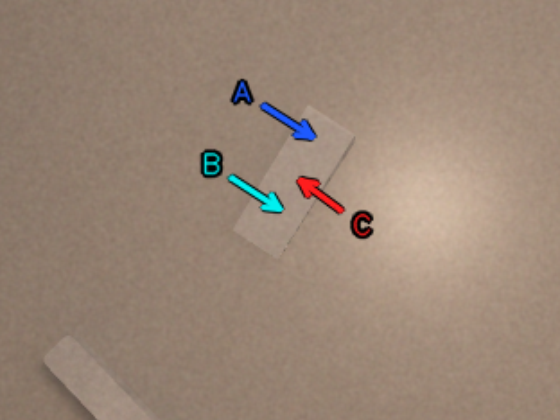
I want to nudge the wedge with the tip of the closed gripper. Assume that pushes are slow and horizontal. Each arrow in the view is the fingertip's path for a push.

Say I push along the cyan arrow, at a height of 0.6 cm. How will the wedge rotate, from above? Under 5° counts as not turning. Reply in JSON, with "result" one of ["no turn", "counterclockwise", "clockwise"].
{"result": "counterclockwise"}
